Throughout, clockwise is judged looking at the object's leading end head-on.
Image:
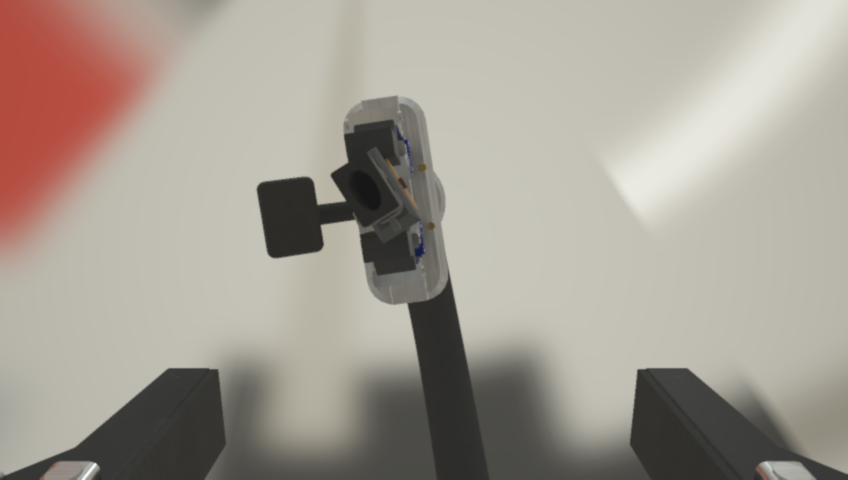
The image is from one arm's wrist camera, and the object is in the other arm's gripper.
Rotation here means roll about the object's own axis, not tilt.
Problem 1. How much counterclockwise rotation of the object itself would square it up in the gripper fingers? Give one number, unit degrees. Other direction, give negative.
-24
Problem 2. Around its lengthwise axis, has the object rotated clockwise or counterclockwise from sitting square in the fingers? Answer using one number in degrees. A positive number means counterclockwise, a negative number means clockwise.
24
